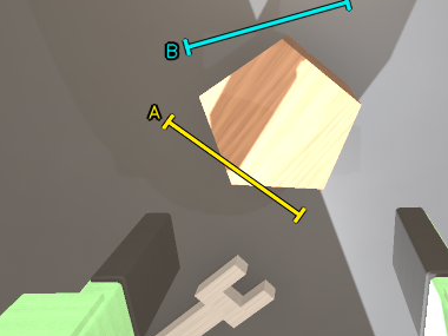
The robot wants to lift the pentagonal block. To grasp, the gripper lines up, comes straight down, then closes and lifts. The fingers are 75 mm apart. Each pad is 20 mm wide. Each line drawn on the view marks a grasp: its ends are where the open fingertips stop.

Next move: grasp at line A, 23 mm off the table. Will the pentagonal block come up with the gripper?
No.
